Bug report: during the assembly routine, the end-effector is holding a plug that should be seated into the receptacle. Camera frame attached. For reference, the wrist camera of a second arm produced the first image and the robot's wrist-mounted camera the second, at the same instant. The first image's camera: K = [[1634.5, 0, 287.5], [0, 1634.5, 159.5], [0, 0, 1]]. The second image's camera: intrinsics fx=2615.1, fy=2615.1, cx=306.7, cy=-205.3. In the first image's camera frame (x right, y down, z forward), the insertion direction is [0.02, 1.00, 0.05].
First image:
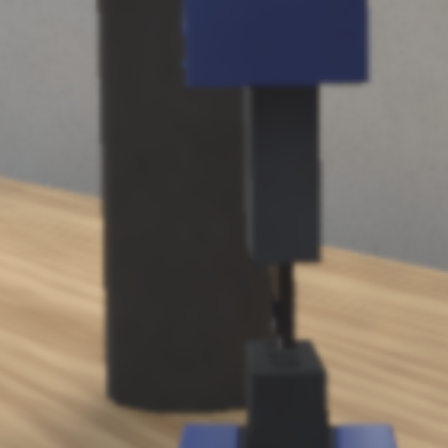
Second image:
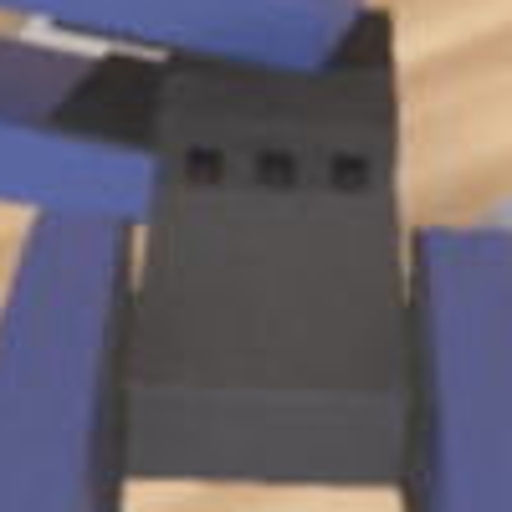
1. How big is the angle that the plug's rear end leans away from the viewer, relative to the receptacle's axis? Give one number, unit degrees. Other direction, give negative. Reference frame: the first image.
0

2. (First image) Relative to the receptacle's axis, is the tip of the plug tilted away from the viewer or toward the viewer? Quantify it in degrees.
0 degrees

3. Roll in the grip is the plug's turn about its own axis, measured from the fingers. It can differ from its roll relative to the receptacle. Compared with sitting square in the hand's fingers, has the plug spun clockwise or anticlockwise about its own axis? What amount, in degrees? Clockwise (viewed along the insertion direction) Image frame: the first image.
0 degrees

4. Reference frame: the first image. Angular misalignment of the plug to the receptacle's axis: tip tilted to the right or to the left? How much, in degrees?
0 degrees

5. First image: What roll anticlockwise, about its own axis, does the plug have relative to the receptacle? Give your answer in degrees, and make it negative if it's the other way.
0
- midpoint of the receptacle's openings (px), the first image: (284, 353)
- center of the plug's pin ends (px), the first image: (283, 338)
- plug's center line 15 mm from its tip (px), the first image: (281, 178)
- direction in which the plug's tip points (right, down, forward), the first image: [0.02, 1.00, 0.05]
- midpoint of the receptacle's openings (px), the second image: (276, 169)
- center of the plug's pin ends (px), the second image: (275, 178)
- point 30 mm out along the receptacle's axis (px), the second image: (267, 392)
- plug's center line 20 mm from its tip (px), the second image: (270, 320)
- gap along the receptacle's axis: 1.4 mm
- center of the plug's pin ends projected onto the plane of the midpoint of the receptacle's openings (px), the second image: (276, 169)
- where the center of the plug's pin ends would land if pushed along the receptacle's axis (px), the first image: (284, 353)

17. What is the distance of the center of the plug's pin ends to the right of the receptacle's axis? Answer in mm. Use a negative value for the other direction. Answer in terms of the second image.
0.0
